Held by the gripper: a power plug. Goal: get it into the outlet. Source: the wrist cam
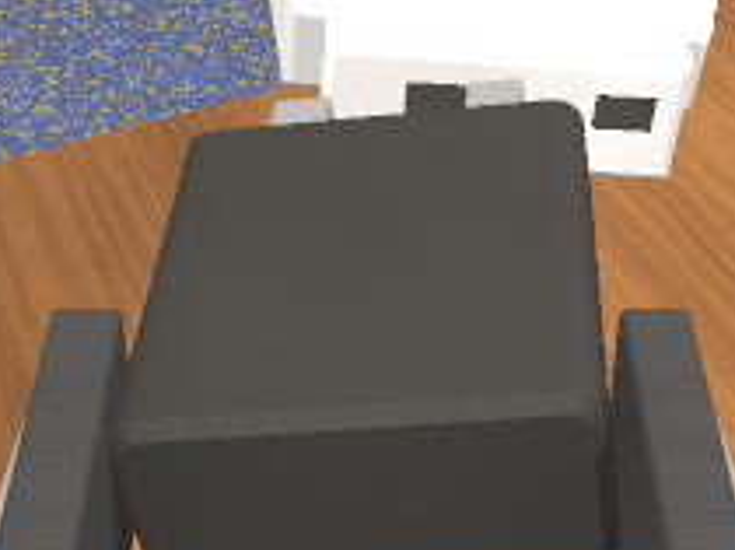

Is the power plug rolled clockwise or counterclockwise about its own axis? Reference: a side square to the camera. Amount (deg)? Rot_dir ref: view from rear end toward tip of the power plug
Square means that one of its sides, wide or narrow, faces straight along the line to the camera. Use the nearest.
13 deg counterclockwise
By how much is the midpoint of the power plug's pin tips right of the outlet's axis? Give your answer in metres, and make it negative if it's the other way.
-0.0147
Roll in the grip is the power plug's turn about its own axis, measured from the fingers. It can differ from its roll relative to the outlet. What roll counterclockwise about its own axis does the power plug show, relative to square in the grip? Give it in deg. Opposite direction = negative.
9
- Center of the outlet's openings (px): (529, 107)
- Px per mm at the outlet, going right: 8.7
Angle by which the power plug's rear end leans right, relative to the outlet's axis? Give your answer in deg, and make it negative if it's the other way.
-4
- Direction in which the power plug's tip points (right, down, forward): [0.07, -0.54, 0.84]
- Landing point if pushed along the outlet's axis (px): (400, 92)
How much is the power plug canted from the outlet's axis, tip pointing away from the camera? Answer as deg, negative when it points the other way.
1
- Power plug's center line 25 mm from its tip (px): (388, 238)
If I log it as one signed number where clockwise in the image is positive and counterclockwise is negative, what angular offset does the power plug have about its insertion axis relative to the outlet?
-14°
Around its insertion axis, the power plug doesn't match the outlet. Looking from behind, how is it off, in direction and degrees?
Counter-clockwise by 14°
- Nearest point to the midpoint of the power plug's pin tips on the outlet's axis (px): (531, 116)
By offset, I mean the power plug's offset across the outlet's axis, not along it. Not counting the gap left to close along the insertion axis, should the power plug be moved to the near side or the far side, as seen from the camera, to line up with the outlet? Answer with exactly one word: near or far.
far
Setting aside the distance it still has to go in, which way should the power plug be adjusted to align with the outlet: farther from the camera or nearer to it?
Farther
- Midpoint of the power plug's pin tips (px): (400, 102)
